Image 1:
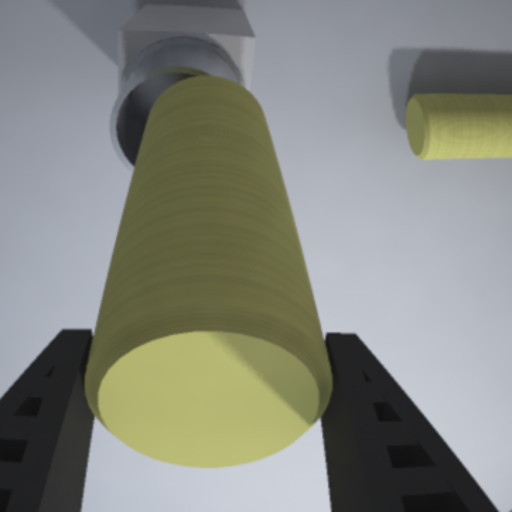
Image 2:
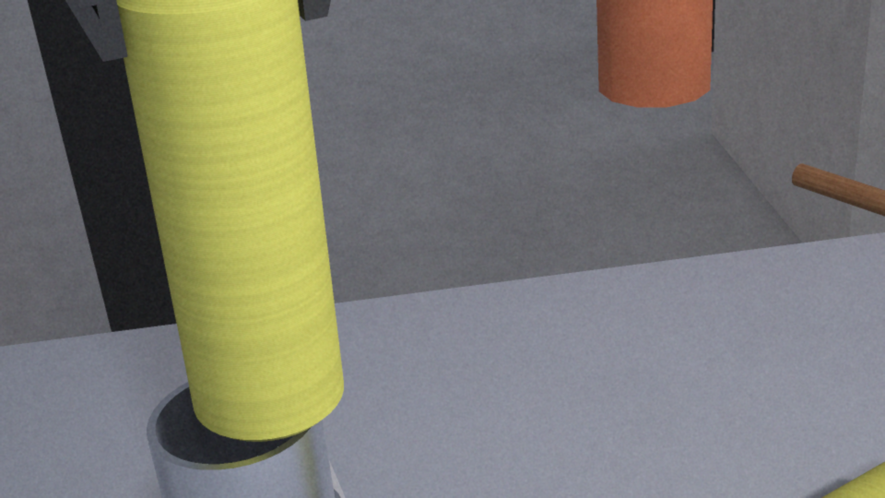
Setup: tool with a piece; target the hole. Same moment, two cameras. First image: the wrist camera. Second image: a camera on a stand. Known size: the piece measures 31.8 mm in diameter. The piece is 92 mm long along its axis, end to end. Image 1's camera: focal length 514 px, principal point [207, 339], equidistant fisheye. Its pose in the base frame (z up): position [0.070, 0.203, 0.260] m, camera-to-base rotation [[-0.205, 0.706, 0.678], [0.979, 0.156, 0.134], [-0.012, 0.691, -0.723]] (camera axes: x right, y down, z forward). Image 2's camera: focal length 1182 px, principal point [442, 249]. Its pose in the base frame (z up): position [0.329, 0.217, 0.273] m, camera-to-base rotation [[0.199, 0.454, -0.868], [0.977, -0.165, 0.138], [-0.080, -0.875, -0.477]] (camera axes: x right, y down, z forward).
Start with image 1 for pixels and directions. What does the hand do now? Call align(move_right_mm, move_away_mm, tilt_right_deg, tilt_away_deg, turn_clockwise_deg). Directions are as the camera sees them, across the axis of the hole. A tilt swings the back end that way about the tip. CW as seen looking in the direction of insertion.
align(-8.1, 1.3, -1, -1, 0)
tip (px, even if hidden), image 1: [206, 129]
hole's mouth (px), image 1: [176, 130]
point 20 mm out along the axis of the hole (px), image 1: [170, 159]
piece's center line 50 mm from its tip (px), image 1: [207, 228]
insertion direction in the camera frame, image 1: [0.01, -0.69, 0.72]
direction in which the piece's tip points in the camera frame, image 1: [0.00, -0.71, 0.71]
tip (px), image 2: [270, 400]
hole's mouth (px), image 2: [233, 414]
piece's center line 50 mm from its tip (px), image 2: [236, 189]
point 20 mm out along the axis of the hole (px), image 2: [217, 334]
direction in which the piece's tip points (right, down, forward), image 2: [0.06, 0.87, 0.49]
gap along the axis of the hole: 0.5 mm
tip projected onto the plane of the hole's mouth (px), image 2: [270, 402]
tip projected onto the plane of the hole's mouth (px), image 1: [206, 129]
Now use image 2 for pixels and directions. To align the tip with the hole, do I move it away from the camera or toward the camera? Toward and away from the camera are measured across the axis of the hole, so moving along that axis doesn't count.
toward
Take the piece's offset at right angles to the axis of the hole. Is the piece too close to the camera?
No.
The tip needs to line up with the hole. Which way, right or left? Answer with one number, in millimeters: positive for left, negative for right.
8.0
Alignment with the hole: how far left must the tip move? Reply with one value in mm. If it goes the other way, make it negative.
8.0
